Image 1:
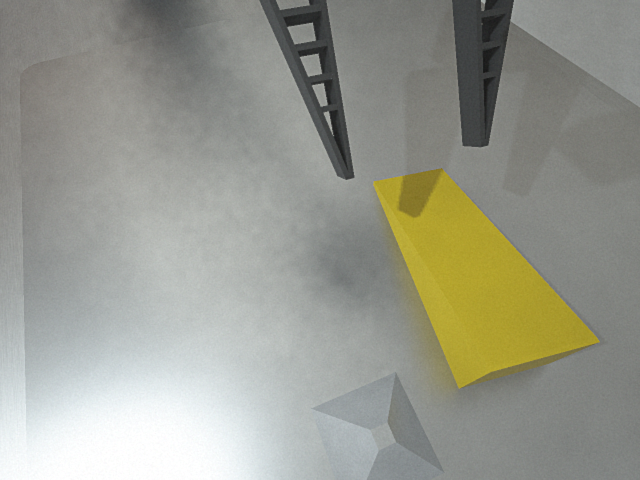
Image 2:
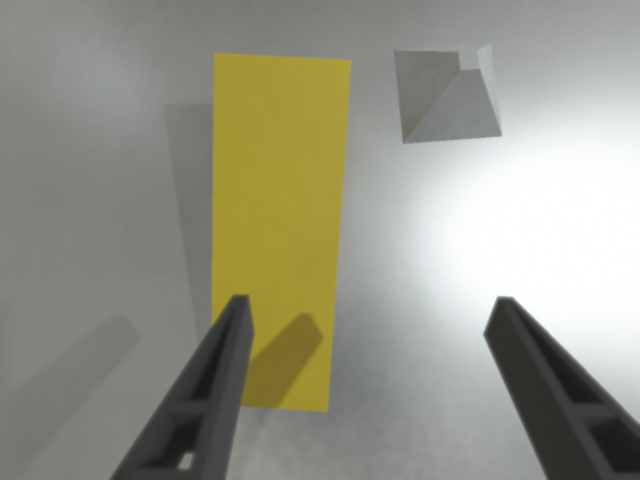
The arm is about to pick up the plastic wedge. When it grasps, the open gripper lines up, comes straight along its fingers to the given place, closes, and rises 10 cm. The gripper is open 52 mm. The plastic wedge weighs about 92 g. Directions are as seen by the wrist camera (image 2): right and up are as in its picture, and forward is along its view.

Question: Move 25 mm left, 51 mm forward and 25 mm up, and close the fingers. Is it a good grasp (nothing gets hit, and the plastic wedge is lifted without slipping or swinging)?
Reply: Yes.
